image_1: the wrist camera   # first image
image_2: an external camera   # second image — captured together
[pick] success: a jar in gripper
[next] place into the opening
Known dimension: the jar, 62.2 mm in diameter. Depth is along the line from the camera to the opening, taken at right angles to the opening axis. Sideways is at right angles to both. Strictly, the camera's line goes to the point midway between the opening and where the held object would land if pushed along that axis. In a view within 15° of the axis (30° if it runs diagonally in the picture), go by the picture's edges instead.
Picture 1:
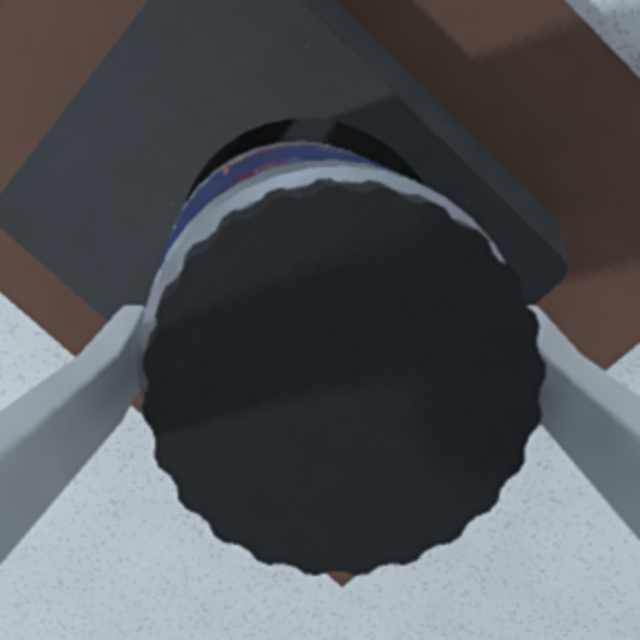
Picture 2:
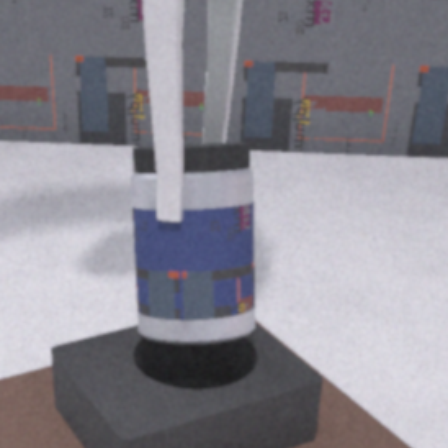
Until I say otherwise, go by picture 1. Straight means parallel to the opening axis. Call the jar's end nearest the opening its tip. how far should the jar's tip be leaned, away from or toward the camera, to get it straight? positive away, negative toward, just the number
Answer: -15°
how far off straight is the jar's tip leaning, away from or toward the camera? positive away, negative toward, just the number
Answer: +15°
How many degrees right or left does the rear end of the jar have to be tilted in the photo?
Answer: 9° left.
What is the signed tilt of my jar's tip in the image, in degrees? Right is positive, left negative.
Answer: -9°
